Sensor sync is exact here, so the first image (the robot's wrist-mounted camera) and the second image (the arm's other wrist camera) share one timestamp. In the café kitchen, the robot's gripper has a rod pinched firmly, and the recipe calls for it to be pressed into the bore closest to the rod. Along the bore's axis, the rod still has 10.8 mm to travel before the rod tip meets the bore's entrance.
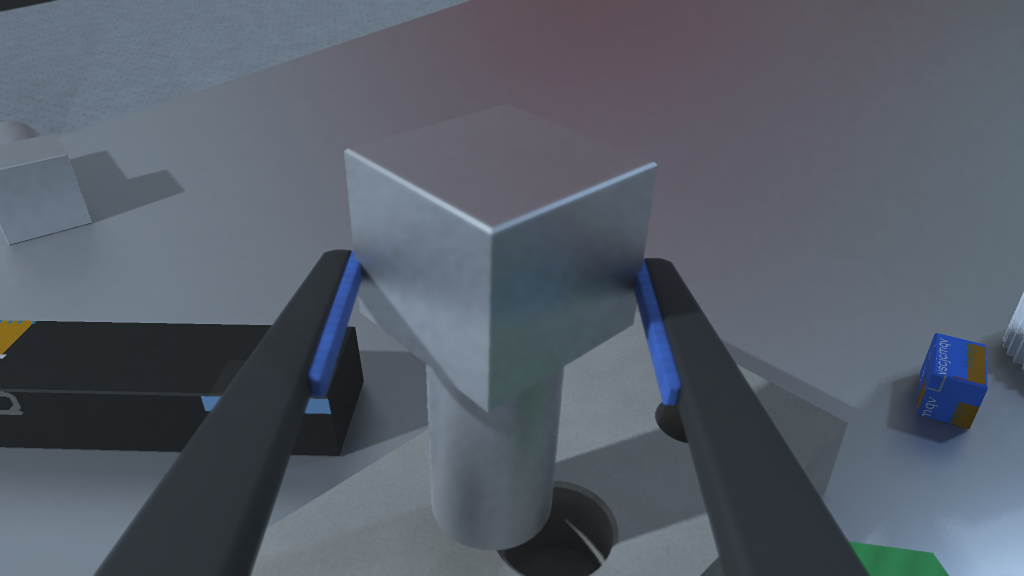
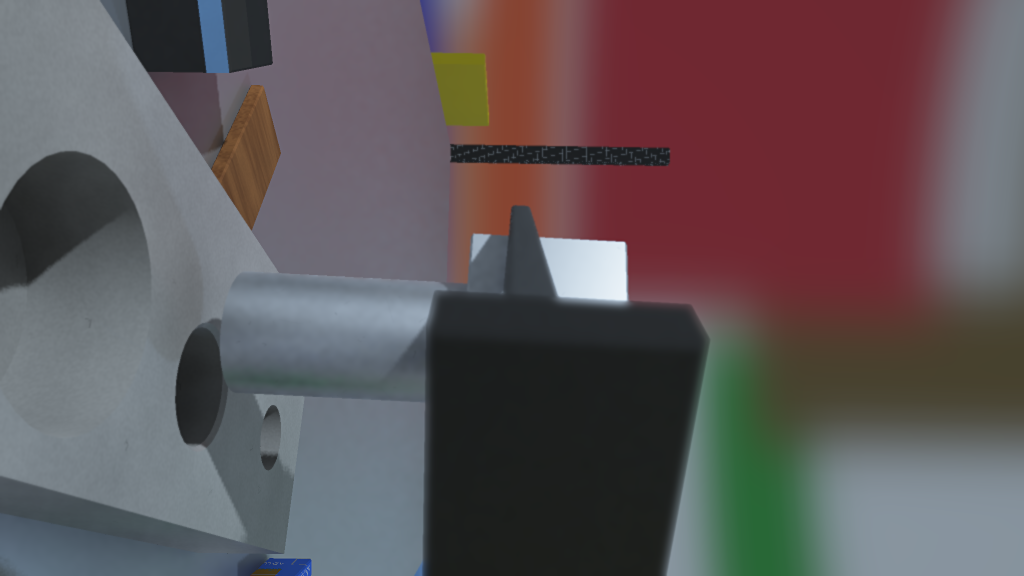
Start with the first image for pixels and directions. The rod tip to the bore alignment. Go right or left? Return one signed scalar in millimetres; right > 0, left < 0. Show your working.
Tip at (491, 499), bore at (554, 529)
Gap along the axis ≈ 10.8 mm
Pushed straight in, it lands at (493, 531)
Its miss has a component of 61.9 px left
Scale that way ≈ 4.34 px/mm
Offset = 61.9 / 4.34 = 14.3 mm
So: 14.3
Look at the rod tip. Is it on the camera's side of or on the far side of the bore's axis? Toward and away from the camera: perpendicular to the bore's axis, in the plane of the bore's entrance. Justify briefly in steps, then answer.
The first image: tip at (491, 499), bore at (554, 529)
The second image: tip at (242, 331), bore at (204, 386)
Let g be the gap along the axis, d the offset away from the first image's camera, and s the offset to the right in the first image
s ≈ -14.3 mm
In the first image it looks 5.5 mm out along the axis: 0.62 g + 0.78 d + 0.05 s = 5.5
In the second image it looks 7.0 mm out along the axis: 0.93 g + 0.33 d + 0.19 s = 7.0
Solving: g = 10.6 mm, d = -0.5 mm
So: Camera's side
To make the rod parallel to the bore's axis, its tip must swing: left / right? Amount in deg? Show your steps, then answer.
Tip at (491, 499)
50 mm back along its center line: (496, 316)
If it were straight, that would be at (484, 316)
The difference has a component of 11.9 px right
At about 5.41 px/mm, that's 11.9 / 5.41 = 2.2 mm
Its rear end leans asin(2.2 / 50) = 3° that way, so its tip points left
So: 3° right
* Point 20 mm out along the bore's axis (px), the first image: (556, 468)
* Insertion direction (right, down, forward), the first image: [0.01, 0.84, 0.55]
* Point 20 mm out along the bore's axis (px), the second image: (292, 387)
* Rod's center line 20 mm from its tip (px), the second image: (334, 336)
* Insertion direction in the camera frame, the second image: [-1.00, -0.02, 0.00]
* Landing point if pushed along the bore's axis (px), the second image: (193, 331)
